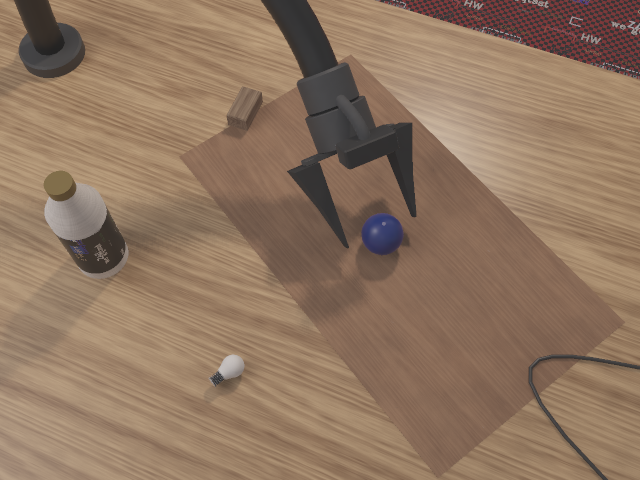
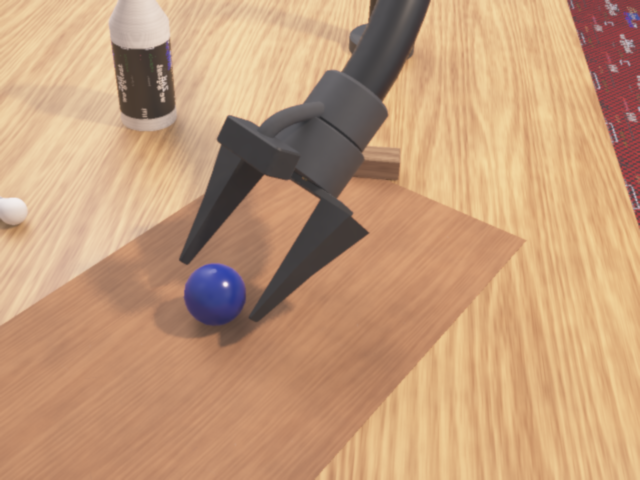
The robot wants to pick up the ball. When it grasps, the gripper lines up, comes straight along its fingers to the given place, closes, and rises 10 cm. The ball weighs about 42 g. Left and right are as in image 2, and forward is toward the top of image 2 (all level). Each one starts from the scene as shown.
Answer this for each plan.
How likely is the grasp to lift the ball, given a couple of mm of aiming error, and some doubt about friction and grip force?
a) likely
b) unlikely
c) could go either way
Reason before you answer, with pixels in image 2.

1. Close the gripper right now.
Open fingertips: [183, 263] and [251, 319]
Their height above the table: 28 mm
Way in: clear.
The fingers overlap it by 22 mm from their tips.
Width at the pads: 50 mm
Once gripped, the pads press on it about 10° from head-on.
Weight: about 42 g
Center of mass: [215, 294]
The pads can hold that.
Answer: a

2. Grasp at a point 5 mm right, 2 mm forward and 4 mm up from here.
Open fingertips: [189, 258] and [257, 314]
Their height above the table: 31 mm
Way in: clear.
The fingers overlap it by 16 mm from their tips.
Width at the pads: 46 mm
Once gripped, the pads press on it about 25° from head-on.
Weight: about 42 g
Center of mass: [215, 294]
The pads can hold that.
Answer: a

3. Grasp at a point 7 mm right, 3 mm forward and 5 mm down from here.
Open fingertips: [193, 266] and [261, 321]
Their height above the table: 22 mm
Way in: clear.
The fingers overlap it by 20 mm from their tips.
Width at the pads: 48 mm
Once gripped, the pads press on it about 20° from head-on.
Weight: about 42 g
Center of mass: [215, 294]
The pads can hold that.
Answer: a

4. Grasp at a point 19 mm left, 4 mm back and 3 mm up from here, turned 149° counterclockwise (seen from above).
Open fingertips: [187, 255] and [197, 329]
Their height above the table: 31 mm
Way in: clear.
The fingers overlap it by 8 mm from their tips.
They meet a corner or a slope.
That's too steep for friction to hold.
Answer: b

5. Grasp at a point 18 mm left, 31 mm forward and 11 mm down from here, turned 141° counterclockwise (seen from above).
Open fingertips: [202, 242] and [197, 311]
Their height above the table: 17 mm
Way in: a finger hits the ball at [187, 301].
Answer: b

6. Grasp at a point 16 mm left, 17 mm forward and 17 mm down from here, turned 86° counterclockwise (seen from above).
Open fingertips: [153, 314] and [243, 270]
Their height above the table: 10 mm
Way in: clear.
The fingers overlap it by 5 mm from their tips.
They meet a corner or a slope.
That's too steep for friction to hold.
Answer: b

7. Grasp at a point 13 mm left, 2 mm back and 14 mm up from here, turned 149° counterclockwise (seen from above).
Open fingertips: [193, 243] and [204, 316]
Their height above the table: 42 mm
Way in: clear.
The fingers overlap it by 6 mm from their tips.
They meet a corner or a slope.
That's too steep for friction to hold.
Answer: b

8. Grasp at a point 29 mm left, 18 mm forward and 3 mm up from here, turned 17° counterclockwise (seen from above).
Open fingertips: [140, 254] and [228, 291]
Their height above the table: 30 mm
Way in: a finger hits the ball at [237, 273].
Answer: b
